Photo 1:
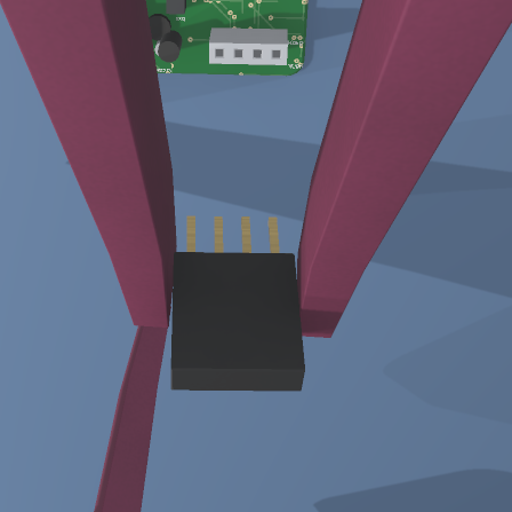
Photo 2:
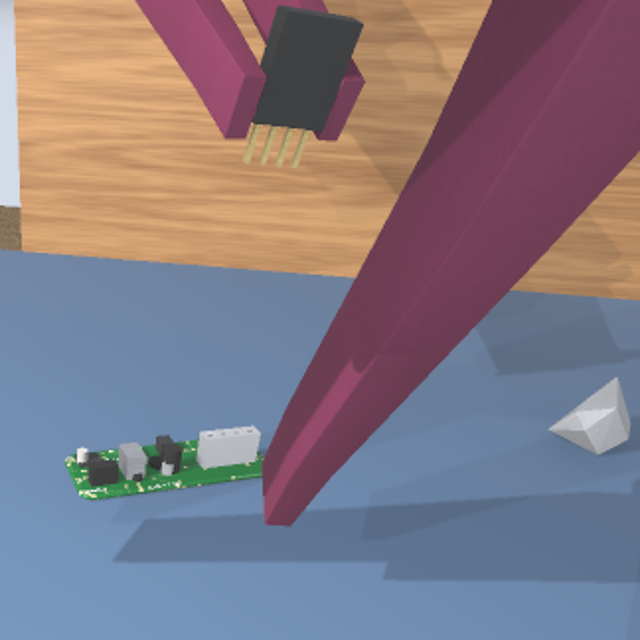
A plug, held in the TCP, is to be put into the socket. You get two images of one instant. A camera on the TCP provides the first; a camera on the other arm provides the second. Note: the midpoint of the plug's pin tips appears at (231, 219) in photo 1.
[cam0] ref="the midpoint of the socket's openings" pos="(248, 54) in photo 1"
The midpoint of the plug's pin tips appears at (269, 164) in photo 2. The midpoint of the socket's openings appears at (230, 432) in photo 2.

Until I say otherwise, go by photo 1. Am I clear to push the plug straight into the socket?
No. Swing the plug's tail end 4° to the left and 15° toward the viewer, pivoting on its leading end. Roll it 2° anticlockwise, as seen from its tail end. Move the plug 1 mm to the right. Then push it straight in.
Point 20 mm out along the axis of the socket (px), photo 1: (246, 82)
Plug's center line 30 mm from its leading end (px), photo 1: (236, 349)
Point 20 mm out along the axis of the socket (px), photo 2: (238, 381)
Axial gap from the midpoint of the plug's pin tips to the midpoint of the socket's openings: 87 mm
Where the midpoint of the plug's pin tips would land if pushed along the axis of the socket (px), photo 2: (227, 432)
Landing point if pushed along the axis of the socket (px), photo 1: (244, 52)
